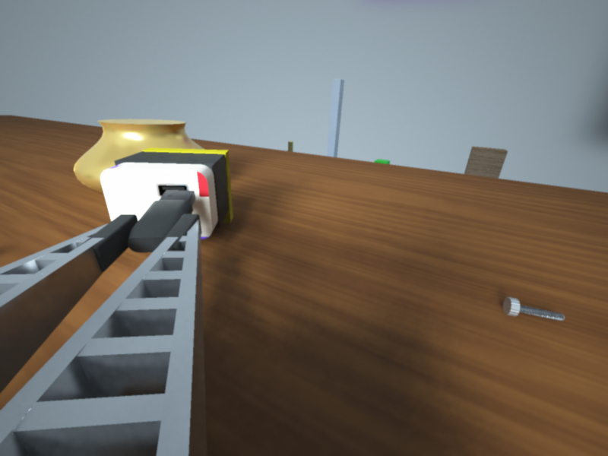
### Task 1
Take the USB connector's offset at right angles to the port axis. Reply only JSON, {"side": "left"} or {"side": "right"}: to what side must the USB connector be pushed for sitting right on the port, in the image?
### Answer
{"side": "left"}
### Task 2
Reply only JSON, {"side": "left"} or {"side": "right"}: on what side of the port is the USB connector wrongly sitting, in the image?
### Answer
{"side": "right"}
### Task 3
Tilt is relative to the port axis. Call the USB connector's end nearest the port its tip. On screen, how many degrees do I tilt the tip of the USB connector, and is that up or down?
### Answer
9°, down
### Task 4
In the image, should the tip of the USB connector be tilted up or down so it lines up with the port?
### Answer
down
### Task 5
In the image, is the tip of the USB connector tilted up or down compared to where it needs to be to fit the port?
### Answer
up
